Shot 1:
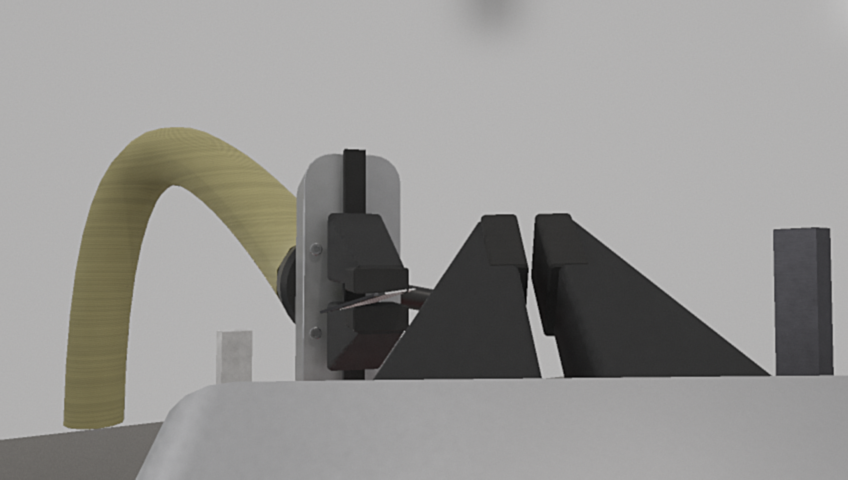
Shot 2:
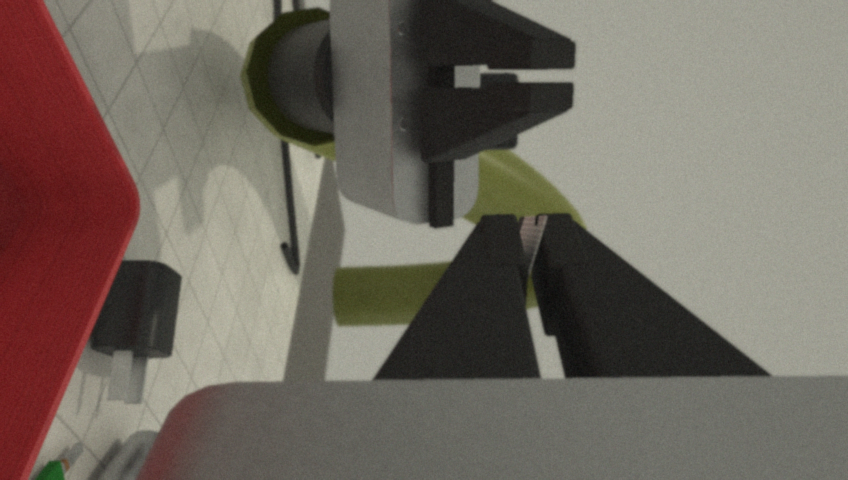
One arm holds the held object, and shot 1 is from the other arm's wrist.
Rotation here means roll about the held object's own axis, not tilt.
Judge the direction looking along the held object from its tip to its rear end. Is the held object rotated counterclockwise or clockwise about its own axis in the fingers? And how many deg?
counterclockwise, 18°
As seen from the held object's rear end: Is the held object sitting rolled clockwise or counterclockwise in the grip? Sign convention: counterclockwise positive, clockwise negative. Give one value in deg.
-18
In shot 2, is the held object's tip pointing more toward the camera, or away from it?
away
